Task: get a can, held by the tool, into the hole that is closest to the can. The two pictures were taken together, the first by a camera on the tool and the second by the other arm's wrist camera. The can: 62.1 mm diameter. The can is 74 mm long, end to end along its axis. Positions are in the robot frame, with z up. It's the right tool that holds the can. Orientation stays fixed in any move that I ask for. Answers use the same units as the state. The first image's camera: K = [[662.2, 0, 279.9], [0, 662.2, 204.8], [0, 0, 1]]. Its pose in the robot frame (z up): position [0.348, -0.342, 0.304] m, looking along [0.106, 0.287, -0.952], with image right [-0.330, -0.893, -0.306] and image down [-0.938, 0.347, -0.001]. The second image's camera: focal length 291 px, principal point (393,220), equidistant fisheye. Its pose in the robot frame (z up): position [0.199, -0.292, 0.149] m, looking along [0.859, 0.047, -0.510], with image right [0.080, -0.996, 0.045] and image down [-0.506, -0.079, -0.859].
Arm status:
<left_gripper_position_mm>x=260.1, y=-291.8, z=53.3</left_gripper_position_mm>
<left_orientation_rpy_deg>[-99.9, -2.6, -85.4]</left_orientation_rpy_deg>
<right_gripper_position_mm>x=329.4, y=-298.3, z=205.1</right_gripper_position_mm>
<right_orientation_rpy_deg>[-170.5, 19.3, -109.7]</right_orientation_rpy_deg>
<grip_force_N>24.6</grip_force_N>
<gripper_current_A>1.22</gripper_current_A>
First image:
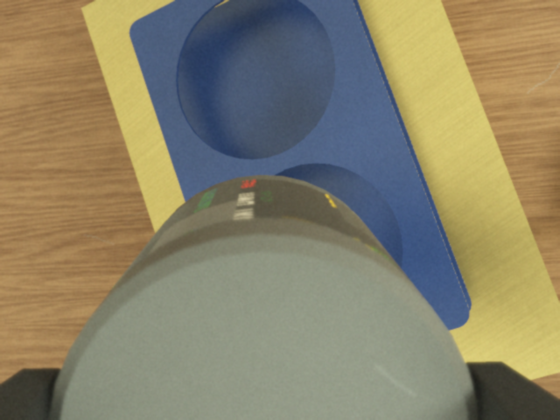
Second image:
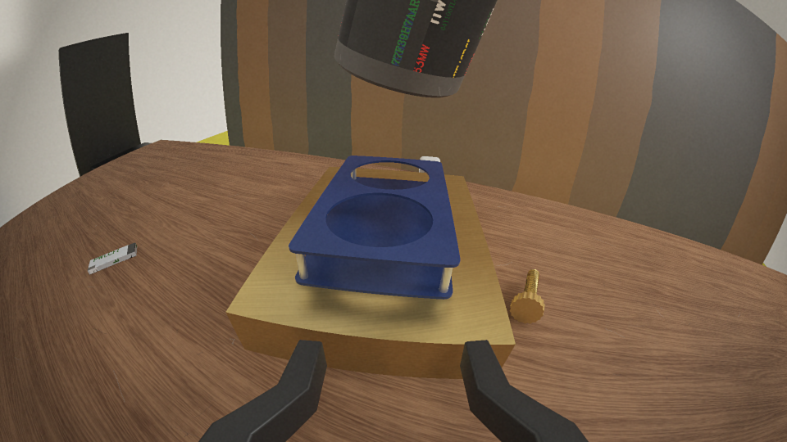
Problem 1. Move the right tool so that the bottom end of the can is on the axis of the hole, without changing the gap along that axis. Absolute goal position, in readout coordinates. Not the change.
x=338.3, y=-291.0, z=205.1

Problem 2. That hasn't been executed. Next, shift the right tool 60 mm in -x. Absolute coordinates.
x=269.4, y=-298.3, z=205.1

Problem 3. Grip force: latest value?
24.6 N
